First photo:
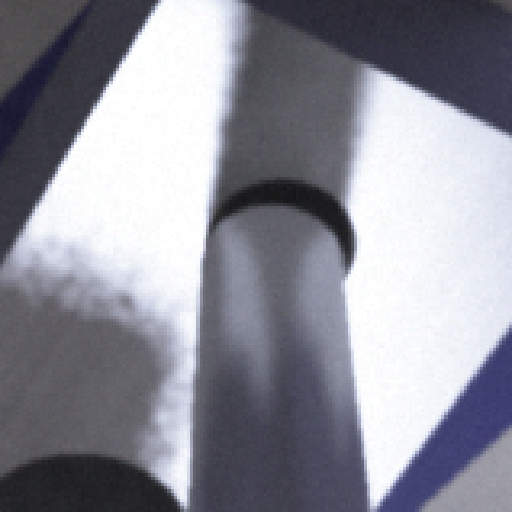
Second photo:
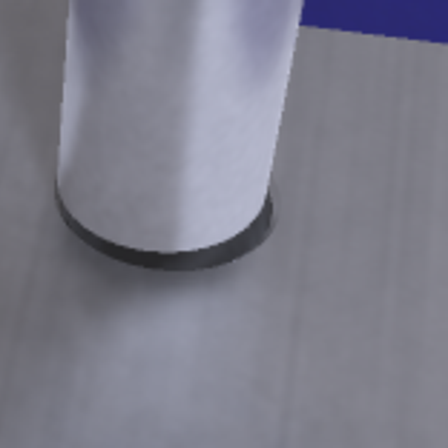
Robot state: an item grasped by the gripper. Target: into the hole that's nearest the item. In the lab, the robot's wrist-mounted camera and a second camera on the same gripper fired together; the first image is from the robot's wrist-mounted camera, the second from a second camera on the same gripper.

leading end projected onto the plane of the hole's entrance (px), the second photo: (158, 204)
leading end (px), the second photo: (161, 181)
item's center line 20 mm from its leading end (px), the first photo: (277, 465)
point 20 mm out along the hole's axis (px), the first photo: (296, 436)
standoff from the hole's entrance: 2 mm

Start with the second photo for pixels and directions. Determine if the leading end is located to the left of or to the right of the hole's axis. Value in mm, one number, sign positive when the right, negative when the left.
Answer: 0

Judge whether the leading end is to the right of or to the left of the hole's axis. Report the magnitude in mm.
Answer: 0 mm
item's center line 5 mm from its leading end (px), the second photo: (170, 110)

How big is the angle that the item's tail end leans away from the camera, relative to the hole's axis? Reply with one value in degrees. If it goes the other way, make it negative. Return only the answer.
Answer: -1.0
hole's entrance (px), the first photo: (280, 246)

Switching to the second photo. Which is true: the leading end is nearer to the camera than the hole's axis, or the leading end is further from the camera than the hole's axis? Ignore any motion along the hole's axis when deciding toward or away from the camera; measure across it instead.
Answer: nearer
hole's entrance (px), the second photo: (167, 195)
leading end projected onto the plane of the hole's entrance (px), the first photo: (270, 253)
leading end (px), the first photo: (271, 266)

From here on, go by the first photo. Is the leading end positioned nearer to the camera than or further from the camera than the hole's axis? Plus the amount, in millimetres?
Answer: further, 1 mm
